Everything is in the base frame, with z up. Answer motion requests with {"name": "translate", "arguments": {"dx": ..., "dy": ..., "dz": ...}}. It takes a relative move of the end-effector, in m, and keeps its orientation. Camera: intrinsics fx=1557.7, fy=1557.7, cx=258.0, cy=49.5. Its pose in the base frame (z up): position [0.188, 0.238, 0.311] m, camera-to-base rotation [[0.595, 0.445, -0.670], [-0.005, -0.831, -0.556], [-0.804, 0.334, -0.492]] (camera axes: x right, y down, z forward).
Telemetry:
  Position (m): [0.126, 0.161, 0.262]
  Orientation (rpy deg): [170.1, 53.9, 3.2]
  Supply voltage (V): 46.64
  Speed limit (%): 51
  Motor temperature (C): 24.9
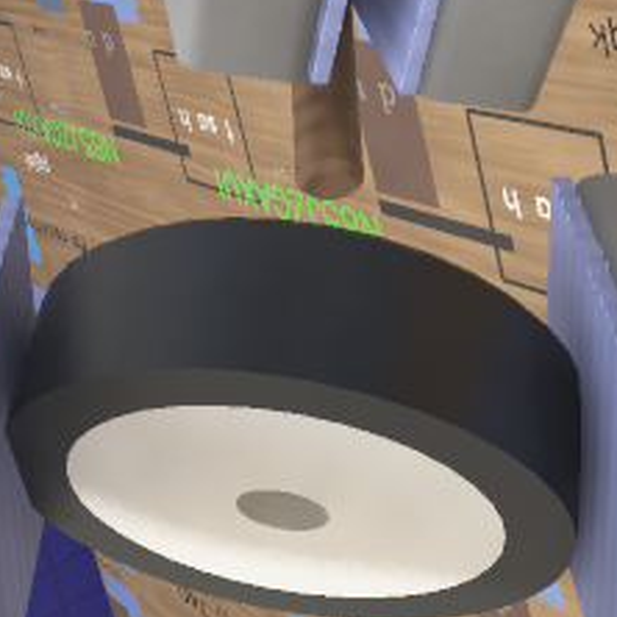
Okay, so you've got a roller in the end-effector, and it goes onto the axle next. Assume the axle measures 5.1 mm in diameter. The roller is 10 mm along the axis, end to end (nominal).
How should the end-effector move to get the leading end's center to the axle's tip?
{"name": "translate", "arguments": {"dx": -0.011, "dy": 0.003, "dz": -0.010}}
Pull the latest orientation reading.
[170.1, 53.9, 3.2]
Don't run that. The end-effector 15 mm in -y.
{"name": "translate", "arguments": {"dx": 0.000, "dy": -0.015, "dz": 0.000}}
